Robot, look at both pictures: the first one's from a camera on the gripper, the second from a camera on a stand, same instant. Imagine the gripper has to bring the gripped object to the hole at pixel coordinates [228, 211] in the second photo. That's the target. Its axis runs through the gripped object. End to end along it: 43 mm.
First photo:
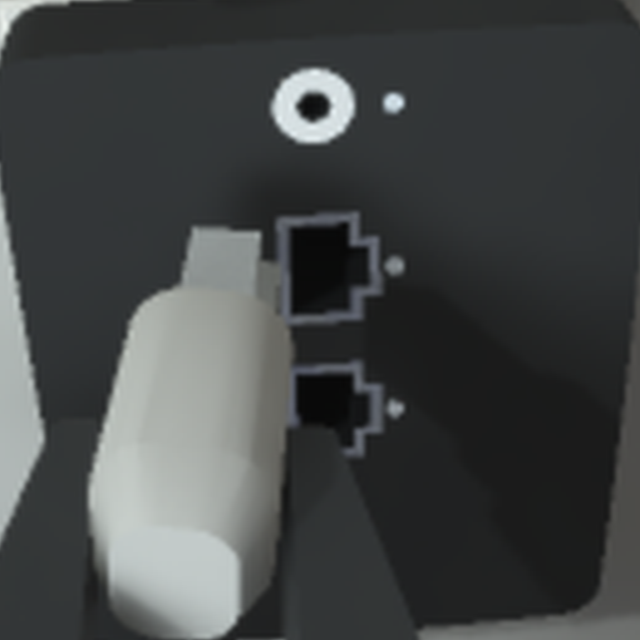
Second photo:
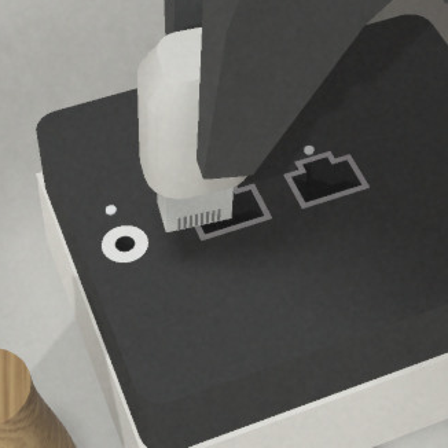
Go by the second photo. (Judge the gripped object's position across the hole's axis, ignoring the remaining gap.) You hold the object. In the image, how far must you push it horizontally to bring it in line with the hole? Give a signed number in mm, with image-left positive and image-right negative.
-6 mm

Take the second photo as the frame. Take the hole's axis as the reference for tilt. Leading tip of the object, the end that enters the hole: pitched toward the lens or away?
Away

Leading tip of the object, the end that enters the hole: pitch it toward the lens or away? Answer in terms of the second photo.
Toward the lens

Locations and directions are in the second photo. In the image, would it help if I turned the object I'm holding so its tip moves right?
Yes

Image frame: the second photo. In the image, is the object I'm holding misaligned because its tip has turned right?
No

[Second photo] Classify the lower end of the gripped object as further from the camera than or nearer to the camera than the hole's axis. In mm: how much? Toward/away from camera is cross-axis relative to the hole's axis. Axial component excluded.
nearer, 13 mm

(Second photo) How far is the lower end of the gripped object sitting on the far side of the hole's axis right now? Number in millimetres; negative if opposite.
-13

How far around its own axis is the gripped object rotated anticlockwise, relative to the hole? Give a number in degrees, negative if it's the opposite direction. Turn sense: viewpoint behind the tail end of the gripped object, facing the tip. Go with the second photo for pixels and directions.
-6

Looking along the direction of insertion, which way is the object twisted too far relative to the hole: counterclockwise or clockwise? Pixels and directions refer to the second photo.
clockwise
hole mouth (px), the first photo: (320, 269)
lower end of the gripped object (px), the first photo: (225, 279)
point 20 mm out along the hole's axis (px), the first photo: (335, 373)
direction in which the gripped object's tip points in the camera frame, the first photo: [0.06, -0.52, 0.85]
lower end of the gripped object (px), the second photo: (194, 210)
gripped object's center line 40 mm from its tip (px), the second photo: (197, 64)
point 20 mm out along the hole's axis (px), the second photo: (227, 140)
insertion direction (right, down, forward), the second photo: [-0.03, 0.73, 0.68]
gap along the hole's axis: 17 mm
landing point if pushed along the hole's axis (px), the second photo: (196, 269)
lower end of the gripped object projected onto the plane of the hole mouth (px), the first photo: (222, 197)

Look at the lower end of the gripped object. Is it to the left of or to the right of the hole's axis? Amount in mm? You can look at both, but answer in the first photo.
left, 10 mm

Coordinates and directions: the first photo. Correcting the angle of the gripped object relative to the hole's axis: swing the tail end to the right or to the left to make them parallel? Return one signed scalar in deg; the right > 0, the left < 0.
7
